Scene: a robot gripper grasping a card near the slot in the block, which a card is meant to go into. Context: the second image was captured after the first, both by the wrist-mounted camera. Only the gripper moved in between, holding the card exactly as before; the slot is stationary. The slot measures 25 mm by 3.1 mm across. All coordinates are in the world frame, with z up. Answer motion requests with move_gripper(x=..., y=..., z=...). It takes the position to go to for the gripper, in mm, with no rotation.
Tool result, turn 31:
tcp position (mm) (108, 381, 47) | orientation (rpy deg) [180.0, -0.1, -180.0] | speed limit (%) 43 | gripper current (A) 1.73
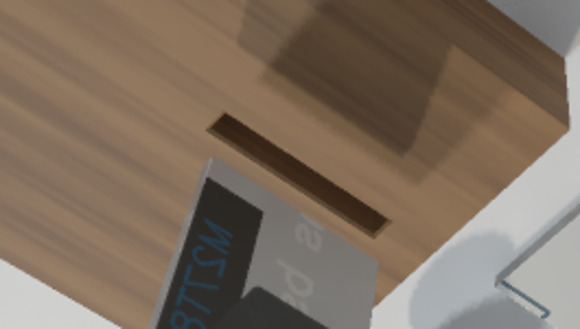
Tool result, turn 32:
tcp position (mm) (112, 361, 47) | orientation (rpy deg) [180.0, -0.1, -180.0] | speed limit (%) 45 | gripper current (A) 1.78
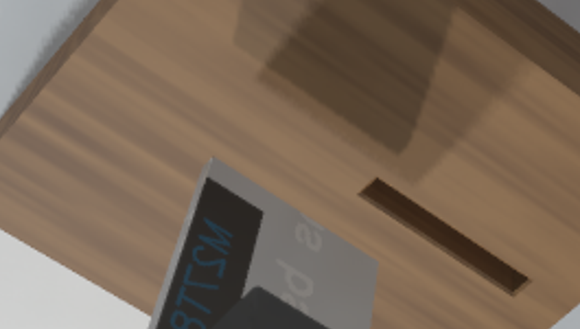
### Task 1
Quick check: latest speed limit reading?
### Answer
45%

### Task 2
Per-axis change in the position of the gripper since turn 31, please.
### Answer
(4, -20, 0)
